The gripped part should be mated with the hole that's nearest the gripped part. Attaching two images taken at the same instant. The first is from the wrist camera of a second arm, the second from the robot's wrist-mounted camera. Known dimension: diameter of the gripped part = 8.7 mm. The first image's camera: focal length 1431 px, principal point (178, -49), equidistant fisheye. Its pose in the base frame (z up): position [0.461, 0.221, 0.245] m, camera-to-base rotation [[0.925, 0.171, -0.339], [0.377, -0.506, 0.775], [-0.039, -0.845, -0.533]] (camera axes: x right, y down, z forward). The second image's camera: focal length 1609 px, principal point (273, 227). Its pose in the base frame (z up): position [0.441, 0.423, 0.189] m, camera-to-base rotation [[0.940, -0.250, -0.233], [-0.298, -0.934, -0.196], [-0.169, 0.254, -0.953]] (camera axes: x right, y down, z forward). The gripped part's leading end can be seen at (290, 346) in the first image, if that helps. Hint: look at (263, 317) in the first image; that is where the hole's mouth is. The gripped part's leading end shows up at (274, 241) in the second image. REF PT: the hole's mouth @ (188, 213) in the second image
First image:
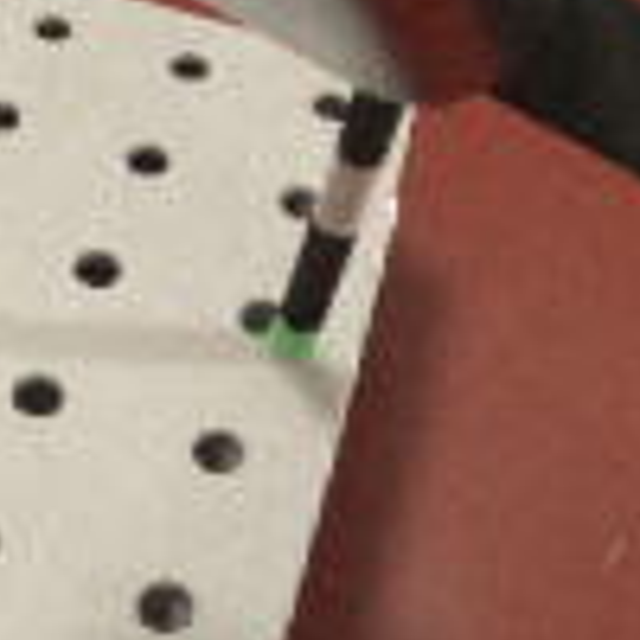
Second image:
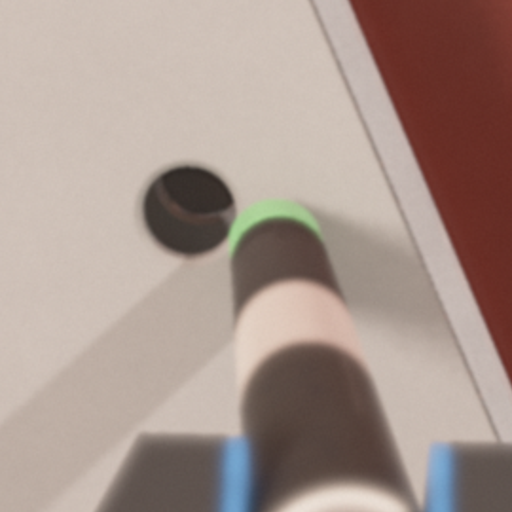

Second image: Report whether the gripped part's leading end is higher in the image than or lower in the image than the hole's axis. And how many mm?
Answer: 2.6 mm lower

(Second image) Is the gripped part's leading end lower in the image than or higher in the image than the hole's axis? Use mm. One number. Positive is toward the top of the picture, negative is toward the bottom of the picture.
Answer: -2.6

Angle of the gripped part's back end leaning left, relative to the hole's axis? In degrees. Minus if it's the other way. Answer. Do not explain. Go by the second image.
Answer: -3

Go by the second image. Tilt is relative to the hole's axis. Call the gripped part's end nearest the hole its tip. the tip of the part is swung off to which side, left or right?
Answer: left
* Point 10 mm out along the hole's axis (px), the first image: (272, 282)
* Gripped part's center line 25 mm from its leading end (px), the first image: (321, 260)
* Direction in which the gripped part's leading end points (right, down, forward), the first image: [-0.17, 0.79, 0.59]
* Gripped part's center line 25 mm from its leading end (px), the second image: (287, 304)
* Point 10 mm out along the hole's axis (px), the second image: (181, 234)
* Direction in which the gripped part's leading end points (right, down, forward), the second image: [-0.04, -0.19, 0.98]
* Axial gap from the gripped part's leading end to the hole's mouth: 0.3 mm
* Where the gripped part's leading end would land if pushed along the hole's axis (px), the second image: (274, 241)
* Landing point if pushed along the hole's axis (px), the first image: (289, 348)

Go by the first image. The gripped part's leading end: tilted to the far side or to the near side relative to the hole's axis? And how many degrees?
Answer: 1° to the far side
